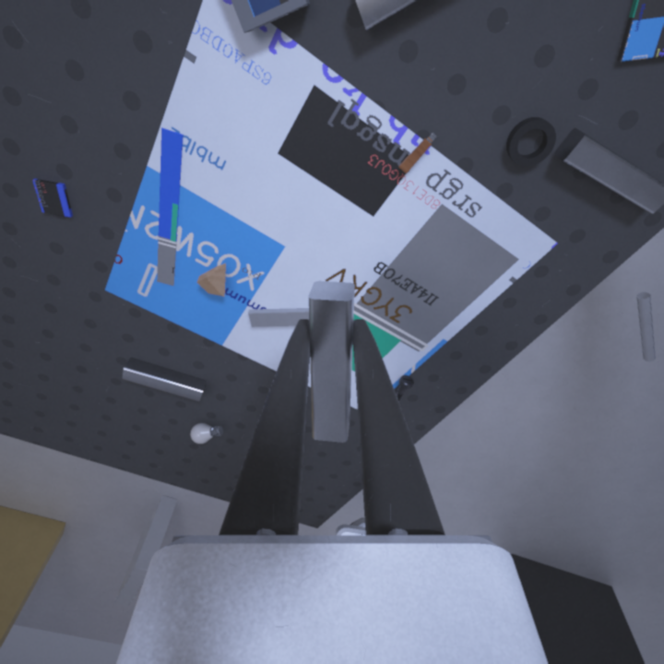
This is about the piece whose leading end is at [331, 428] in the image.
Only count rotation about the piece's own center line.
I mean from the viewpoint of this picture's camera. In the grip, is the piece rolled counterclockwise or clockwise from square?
Clockwise
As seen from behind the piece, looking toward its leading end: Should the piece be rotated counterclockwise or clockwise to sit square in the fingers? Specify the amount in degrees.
7° counterclockwise
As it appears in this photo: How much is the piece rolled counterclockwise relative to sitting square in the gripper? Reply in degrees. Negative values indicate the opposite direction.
-7
